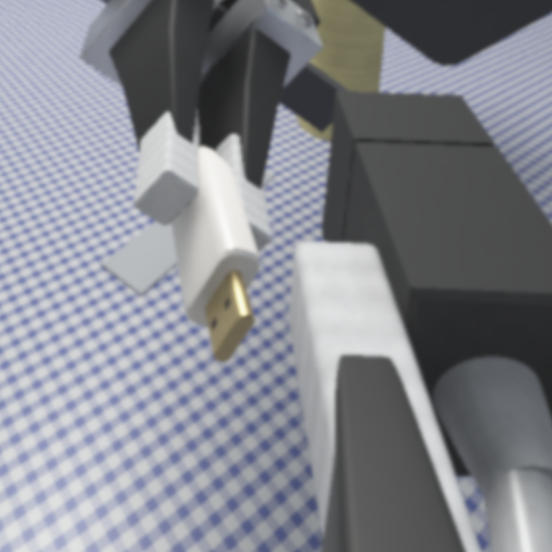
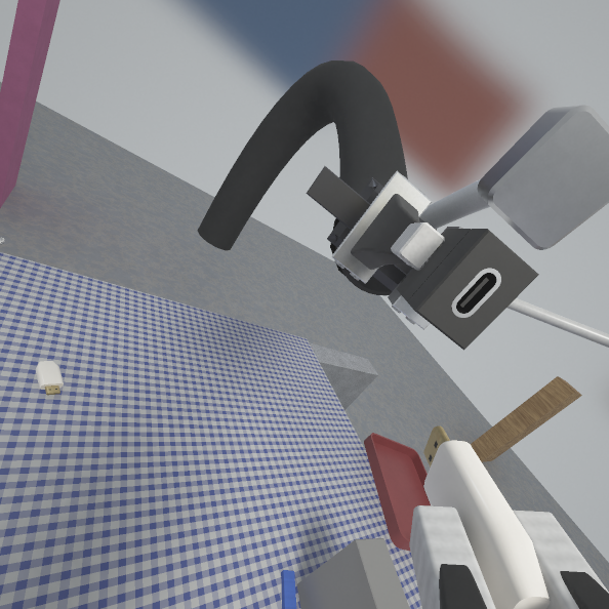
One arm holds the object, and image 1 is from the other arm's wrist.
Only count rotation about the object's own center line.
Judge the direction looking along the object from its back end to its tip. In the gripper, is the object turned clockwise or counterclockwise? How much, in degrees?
10° clockwise
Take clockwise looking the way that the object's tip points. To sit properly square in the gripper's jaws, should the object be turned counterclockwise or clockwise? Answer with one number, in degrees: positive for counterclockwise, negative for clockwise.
+10
